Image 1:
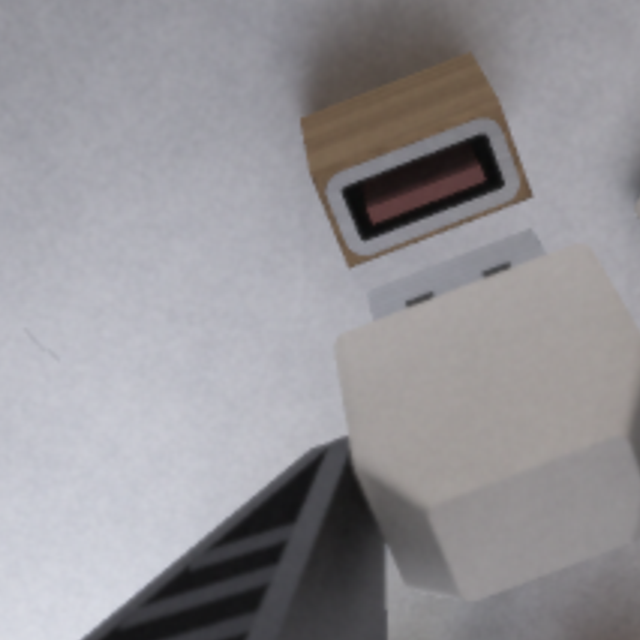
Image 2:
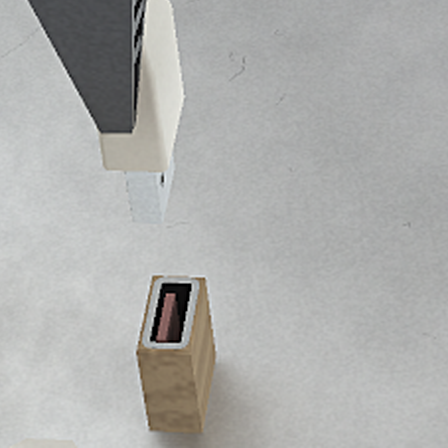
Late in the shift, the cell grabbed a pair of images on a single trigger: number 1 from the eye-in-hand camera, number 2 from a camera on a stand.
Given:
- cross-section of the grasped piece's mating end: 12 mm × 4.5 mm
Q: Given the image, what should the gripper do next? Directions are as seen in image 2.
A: It's lined up and straight, so guide it straight in.
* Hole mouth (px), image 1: [423, 187]
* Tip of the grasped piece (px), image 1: [459, 288]
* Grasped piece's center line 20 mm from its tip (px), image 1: [501, 402]
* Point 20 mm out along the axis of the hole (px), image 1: [453, 269]
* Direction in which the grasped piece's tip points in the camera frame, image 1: [-0.13, -0.43, 0.90]
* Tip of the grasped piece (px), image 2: [154, 195]
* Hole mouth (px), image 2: [171, 312]
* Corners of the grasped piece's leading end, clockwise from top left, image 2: [145, 167], [175, 167], [162, 225], [132, 224]
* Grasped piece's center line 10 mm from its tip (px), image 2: [146, 144]
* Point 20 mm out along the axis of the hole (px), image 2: [156, 216]
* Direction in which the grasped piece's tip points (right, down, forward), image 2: [0.12, 0.82, 0.57]
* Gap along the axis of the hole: 24.3 mm
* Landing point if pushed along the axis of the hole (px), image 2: [171, 312]
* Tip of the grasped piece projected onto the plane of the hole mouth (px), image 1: [422, 186]
